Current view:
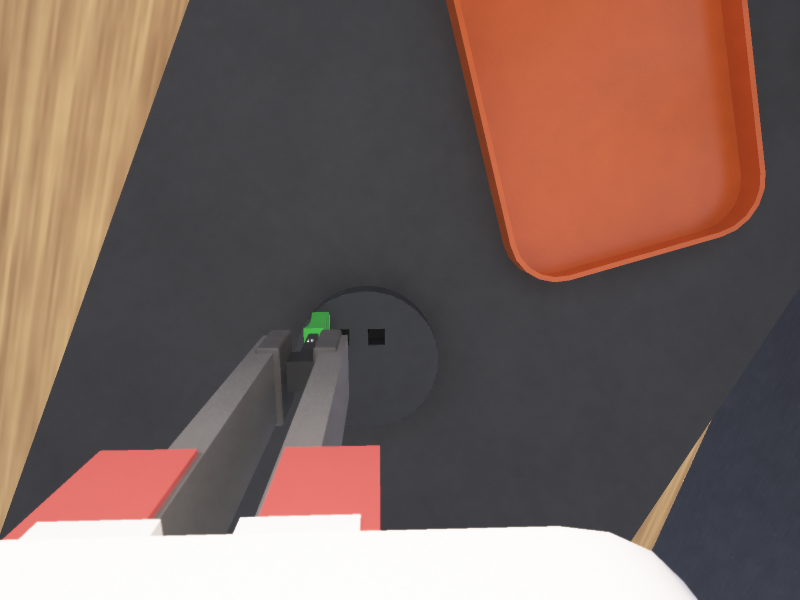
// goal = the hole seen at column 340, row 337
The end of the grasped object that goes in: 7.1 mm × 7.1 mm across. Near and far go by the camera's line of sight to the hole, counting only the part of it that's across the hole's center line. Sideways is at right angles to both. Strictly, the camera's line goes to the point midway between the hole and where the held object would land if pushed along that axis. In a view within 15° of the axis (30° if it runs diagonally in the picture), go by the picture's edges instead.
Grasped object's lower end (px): [322, 321]
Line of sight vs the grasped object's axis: 13°
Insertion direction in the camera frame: [-0.03, -0.22, 0.98]
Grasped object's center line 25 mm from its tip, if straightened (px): [316, 335]
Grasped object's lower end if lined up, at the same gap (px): [340, 338]
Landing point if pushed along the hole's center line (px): [323, 321]

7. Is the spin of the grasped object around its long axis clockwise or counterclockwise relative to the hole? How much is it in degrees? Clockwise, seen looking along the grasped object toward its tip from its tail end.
0°

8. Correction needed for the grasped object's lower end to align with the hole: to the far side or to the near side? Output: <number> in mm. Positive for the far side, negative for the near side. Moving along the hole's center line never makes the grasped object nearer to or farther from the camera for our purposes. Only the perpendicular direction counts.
+4.9

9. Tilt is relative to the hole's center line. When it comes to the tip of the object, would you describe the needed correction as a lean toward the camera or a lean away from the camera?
Toward

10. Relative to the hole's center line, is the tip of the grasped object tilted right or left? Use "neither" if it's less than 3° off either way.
neither

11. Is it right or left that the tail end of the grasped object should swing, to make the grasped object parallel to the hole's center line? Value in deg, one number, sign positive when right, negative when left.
-1
